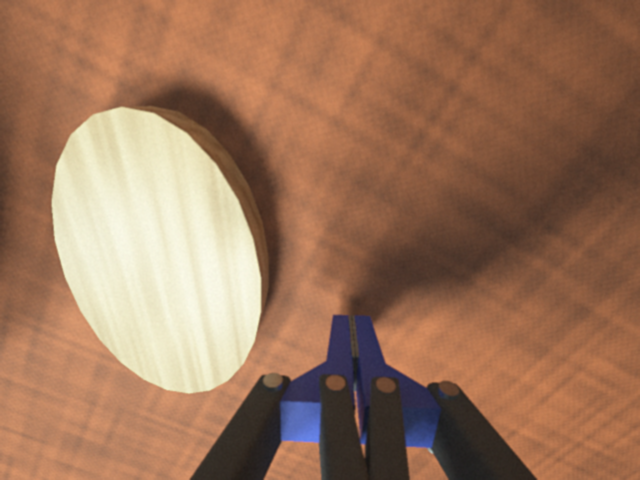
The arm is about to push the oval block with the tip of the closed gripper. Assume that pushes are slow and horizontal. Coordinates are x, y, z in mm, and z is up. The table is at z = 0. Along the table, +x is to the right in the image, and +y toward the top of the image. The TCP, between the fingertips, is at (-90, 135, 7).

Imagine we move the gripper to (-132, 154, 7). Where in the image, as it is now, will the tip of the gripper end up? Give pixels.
(223, 281)

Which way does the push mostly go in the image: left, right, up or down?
left

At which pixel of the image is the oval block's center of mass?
(172, 266)

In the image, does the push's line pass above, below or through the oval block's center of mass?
Through it

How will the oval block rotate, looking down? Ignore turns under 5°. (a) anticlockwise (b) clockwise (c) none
c
